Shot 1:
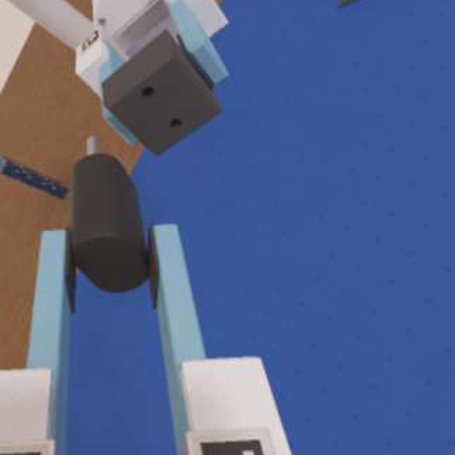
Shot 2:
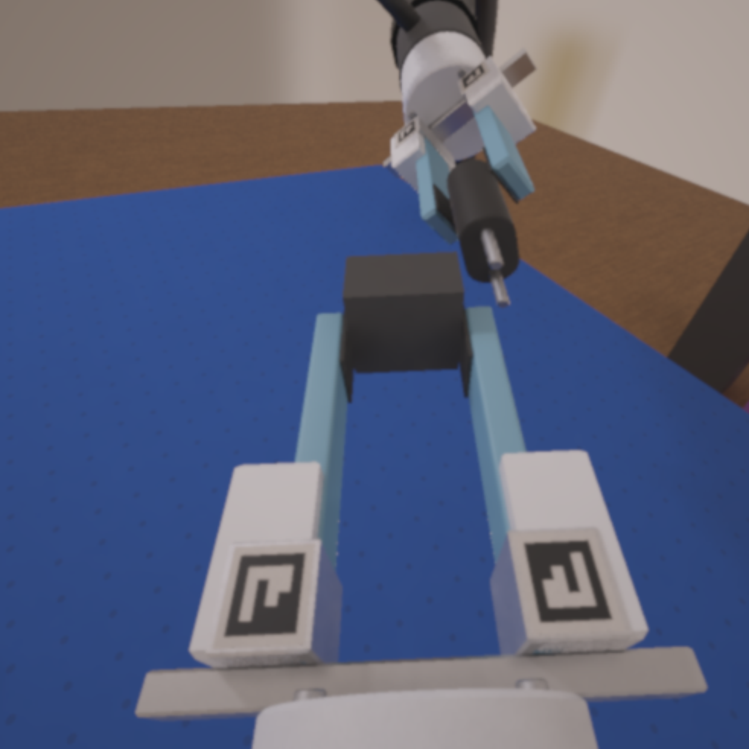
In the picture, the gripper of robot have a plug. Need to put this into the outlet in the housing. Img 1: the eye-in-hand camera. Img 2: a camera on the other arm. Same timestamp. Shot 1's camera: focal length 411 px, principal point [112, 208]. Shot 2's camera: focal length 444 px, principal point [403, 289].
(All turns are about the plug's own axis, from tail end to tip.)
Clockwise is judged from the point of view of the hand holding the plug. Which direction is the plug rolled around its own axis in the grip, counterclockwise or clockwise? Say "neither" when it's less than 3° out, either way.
Counterclockwise

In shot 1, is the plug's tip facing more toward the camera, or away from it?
Away

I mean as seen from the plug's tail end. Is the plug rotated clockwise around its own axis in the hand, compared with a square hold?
No

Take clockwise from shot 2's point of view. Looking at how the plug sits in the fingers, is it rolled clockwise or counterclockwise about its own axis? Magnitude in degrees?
Clockwise, 25°

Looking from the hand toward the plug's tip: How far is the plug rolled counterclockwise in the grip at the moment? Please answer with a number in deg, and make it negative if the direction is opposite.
+25

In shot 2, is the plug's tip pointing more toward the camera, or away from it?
Toward
